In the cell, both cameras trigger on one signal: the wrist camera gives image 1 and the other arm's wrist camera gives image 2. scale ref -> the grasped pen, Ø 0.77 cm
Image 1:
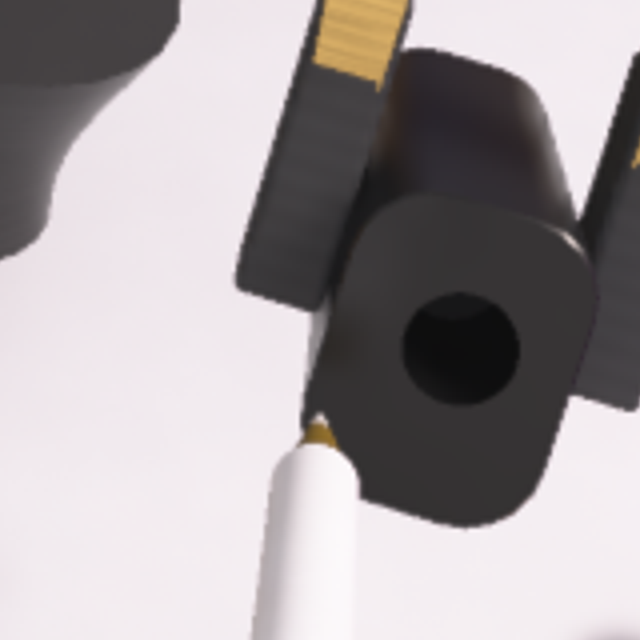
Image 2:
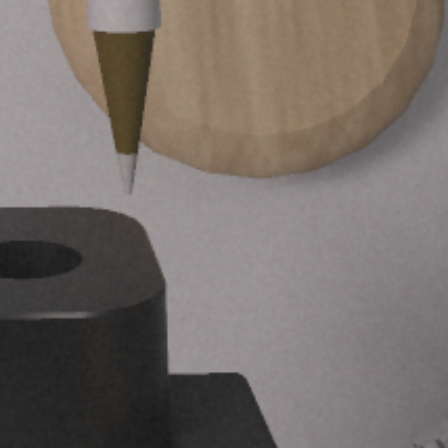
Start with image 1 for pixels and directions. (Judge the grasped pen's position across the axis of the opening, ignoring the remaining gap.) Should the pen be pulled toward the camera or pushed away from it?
pulled
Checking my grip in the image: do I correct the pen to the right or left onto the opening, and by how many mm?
Right, 13.4 mm
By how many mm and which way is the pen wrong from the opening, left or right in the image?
13.4 mm left
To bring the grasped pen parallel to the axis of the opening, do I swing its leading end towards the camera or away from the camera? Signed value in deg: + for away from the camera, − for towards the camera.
0
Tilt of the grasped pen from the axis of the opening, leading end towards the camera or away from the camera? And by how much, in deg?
0 degrees
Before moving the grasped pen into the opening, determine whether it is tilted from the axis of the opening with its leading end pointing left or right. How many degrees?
0 degrees
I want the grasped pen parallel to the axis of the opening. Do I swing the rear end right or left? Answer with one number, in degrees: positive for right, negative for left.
0
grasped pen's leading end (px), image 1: (319,417)
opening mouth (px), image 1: (460,349)
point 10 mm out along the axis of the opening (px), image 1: (463,384)
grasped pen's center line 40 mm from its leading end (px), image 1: (305,595)
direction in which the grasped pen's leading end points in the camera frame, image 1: [0.10, -0.13, 0.99]
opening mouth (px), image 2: (24,258)
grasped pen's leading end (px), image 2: (128,193)
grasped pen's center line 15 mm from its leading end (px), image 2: (124,49)
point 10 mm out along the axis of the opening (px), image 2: (21,155)
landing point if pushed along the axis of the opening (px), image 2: (129,226)
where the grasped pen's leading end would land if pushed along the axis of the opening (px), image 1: (320,404)
